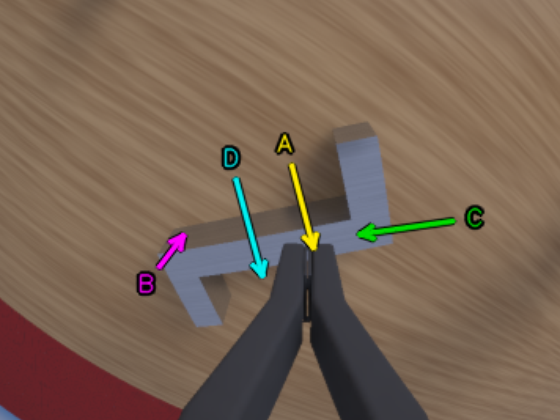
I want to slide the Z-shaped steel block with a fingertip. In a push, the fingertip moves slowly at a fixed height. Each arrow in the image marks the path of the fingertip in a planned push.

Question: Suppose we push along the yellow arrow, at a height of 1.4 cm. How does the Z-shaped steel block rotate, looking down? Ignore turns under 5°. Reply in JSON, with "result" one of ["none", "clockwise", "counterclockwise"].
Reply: {"result": "clockwise"}
